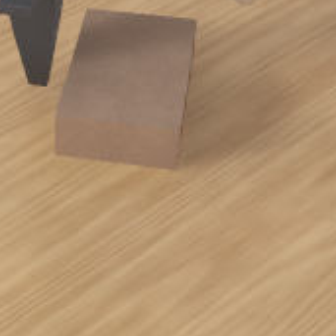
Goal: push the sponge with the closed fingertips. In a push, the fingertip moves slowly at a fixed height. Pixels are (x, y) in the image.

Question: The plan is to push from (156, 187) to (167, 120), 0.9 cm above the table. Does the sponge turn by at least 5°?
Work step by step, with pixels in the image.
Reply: In the image, it goes mostly up.
The center of mass is at (129, 84). Projected to the push's height, it's at (128, 90).
The push's line passes right of the center of mass.
Pushing up, right of the center of mass, turns it counterclockwise.
Answer: Yes
